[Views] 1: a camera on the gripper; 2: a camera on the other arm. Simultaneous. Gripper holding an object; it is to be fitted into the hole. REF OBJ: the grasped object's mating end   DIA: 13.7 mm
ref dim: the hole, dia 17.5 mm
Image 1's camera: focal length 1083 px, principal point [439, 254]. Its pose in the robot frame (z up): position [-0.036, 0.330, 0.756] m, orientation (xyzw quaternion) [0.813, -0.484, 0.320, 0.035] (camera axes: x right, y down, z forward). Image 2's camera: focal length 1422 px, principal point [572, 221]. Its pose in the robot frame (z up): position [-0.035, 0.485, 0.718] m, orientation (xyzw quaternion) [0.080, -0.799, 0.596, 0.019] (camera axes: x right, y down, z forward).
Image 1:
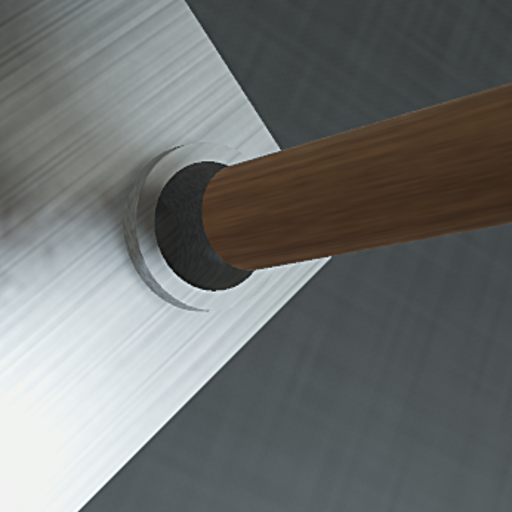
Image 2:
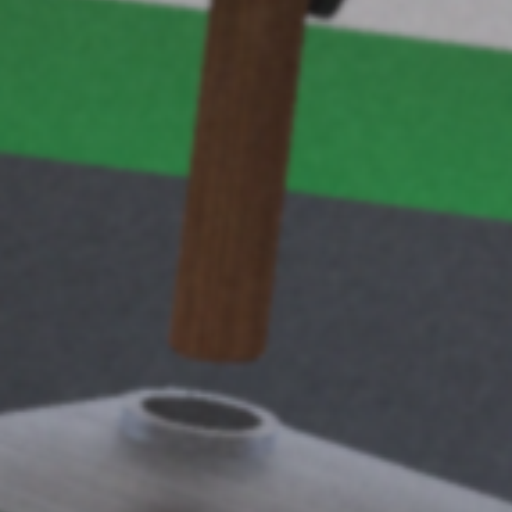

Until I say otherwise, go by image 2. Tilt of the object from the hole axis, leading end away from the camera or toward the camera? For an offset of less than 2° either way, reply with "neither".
toward
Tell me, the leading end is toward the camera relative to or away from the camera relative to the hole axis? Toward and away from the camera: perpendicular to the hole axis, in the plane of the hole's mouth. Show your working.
Image 2: leading end at [216, 356], hole at [202, 412]
Image 1: leading end at [240, 218], hole at [213, 226]
Let g be the gap along the axis, d the offset away from image 2's camera, and s the offset to the right in image 2
s ≈ 0.3 mm
In image 2 it looks 8.0 mm out along the axis: 0.97 g + 0.25 d = 8.0
In image 1 it looks 3.5 mm out along the axis: 0.53 g + 0.75 d - 0.39 s = 3.5
Solving: g = 8.6 mm, d = -1.2 mm
Answer: toward
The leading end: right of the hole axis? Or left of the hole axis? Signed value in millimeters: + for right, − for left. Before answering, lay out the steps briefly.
Leading end at [216, 356], hole at [202, 412]
Gap along the axis ≈ 8.6 mm
Pushed straight in, it lands at [204, 415]
Its miss has a component of 2.2 px right
Scale that way ≈ 7.14 px/mm
Offset = 2.2 / 7.14 = 0.3 mm
Answer: 0.3
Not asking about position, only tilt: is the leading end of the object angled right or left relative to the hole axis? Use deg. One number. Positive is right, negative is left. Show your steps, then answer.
Leading end at [216, 356]
50 mm back along its center line: [258, 8]
If it were straight, that would be at [287, 12]
The difference has a component of 28.9 px left
At about 7.29 px/mm, that's 28.9 / 7.29 = 4.0 mm
Its tail end leans asin(4.0 / 50) = 5° that way, so its leading end points right
Answer: 5
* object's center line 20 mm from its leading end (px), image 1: [347, 193]
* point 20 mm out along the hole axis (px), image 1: [302, 211]
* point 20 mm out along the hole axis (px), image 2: [230, 277]
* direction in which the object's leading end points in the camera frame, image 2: [-0.13, 0.99, 0.03]
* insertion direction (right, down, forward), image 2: [-0.22, 0.97, 0.07]
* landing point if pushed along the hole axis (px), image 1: [204, 224]
